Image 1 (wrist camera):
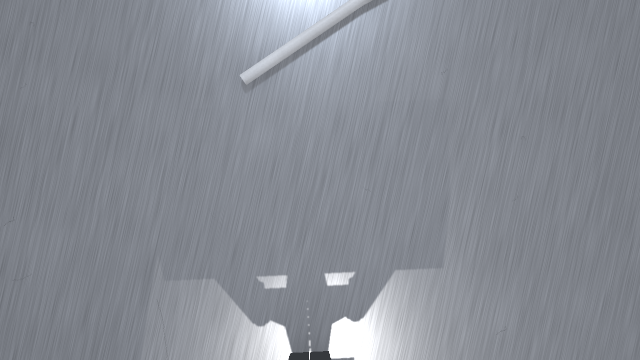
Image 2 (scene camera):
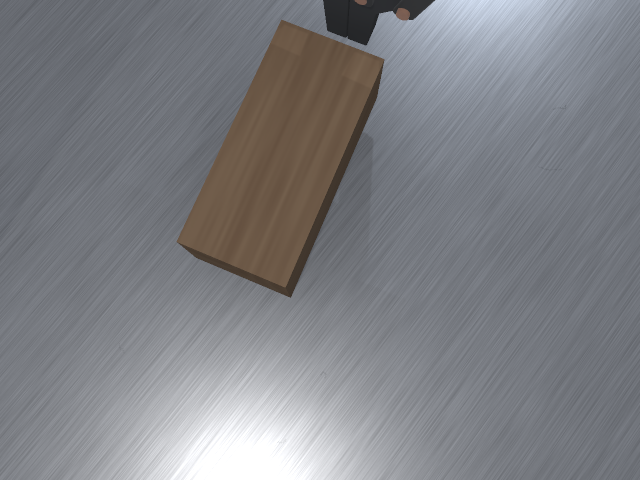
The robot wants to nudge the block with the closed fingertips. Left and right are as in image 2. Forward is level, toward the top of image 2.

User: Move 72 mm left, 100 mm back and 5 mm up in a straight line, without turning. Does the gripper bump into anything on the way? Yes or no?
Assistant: Yes
